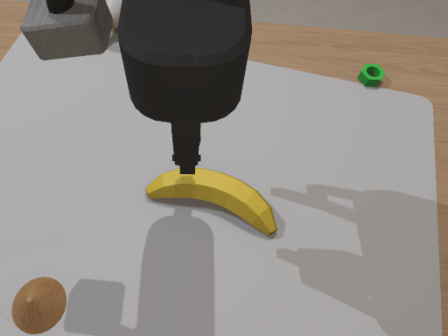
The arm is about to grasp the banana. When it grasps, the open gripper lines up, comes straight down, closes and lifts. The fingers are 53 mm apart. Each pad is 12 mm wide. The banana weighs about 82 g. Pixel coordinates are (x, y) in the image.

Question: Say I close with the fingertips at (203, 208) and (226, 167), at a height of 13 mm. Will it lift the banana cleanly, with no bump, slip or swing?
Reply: Yes.
